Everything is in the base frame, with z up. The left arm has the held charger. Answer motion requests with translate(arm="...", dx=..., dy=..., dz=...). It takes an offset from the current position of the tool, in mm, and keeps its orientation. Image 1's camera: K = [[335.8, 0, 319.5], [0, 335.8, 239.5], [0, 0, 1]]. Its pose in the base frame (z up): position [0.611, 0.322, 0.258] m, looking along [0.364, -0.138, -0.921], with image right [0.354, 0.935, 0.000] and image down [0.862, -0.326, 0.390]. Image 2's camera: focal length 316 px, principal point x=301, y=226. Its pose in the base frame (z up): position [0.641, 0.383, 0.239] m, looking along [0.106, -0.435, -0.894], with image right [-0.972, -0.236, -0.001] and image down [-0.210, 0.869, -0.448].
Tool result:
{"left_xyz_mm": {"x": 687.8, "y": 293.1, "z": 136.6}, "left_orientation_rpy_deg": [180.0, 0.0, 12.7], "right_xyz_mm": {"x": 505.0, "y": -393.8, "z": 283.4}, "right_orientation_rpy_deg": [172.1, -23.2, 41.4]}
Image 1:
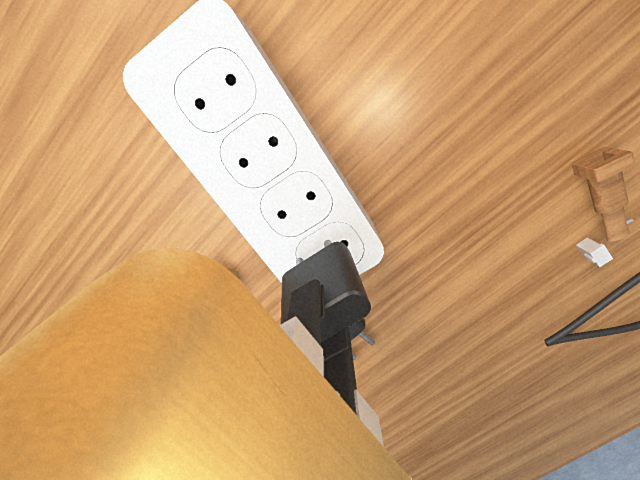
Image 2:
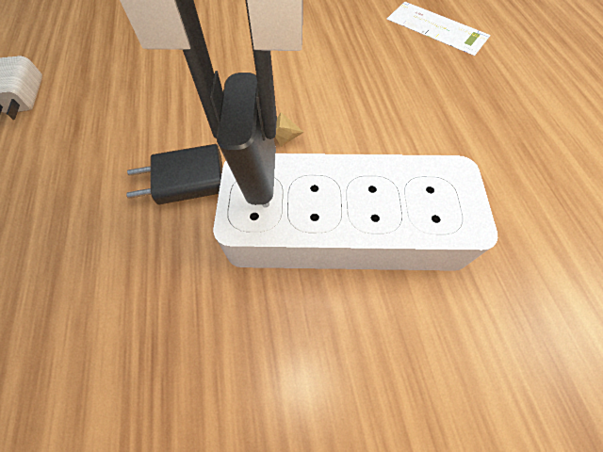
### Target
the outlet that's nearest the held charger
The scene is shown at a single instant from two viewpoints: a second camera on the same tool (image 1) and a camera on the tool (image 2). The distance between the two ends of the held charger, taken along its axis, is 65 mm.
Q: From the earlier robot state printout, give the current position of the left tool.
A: {"x": 687.8, "y": 293.1, "z": 136.6}
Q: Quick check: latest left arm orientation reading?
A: [180.0, 0.0, 12.7]
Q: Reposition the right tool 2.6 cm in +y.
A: translate(arm="right", dx=0.0, dy=26.0, dz=0.0)
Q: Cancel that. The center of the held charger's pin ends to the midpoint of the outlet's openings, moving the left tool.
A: translate(arm="left", dx=4.4, dy=8.2, dz=-1.7)
